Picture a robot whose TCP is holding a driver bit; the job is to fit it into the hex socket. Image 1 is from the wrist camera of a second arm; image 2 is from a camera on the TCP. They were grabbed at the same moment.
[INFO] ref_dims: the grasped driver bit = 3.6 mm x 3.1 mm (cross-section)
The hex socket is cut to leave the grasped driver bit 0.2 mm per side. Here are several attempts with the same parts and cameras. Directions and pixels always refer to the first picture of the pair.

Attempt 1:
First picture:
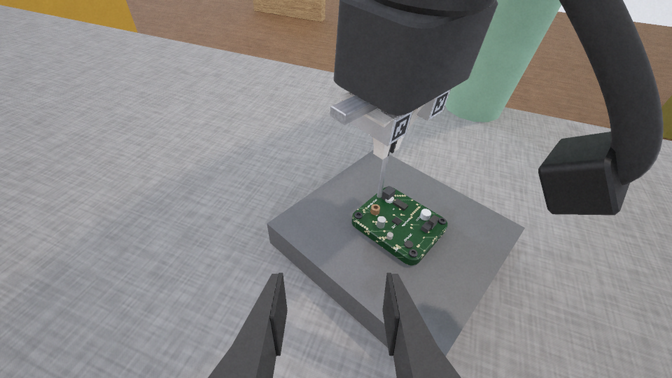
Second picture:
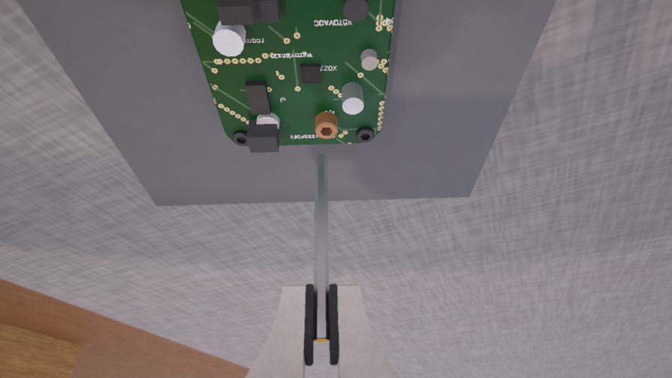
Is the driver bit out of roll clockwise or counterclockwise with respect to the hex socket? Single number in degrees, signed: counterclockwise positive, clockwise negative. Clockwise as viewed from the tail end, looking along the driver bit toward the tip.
-3
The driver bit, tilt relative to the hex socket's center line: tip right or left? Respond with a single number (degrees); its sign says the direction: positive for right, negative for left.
1
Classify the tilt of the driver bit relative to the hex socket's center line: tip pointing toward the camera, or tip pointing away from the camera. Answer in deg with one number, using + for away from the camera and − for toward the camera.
-1
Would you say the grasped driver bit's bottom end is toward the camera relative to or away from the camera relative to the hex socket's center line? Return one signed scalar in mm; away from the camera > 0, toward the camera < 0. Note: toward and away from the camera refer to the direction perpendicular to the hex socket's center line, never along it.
1.4
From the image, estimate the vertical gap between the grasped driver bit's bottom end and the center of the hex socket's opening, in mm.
10.7

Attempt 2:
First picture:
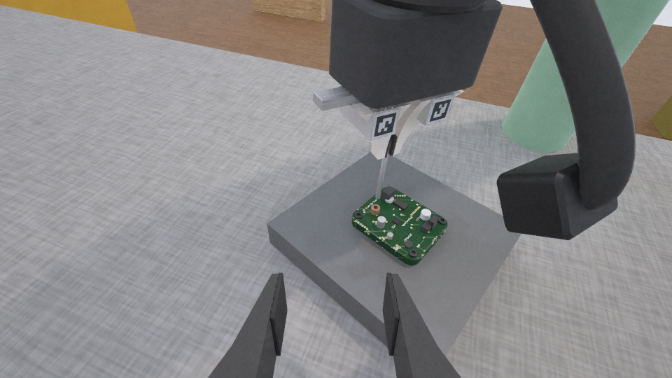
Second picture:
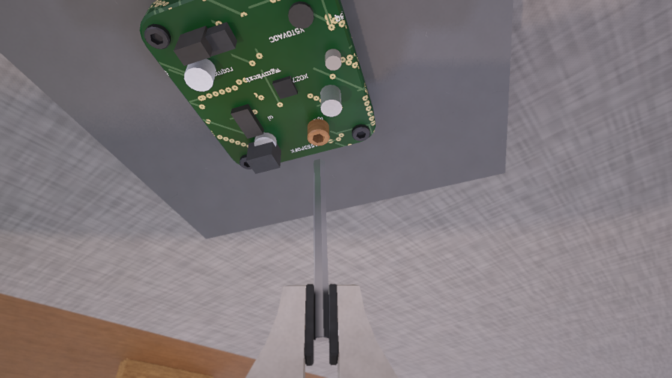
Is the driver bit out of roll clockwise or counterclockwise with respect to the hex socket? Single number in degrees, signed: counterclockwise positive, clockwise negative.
0
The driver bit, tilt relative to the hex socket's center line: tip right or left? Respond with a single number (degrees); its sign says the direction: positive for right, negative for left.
0
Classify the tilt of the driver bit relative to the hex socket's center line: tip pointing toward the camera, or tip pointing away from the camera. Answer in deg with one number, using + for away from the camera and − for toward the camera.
0
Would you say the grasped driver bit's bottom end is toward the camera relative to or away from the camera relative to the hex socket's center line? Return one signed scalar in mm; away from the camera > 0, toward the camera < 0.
0.0
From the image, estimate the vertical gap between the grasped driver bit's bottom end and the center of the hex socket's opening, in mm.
10.4
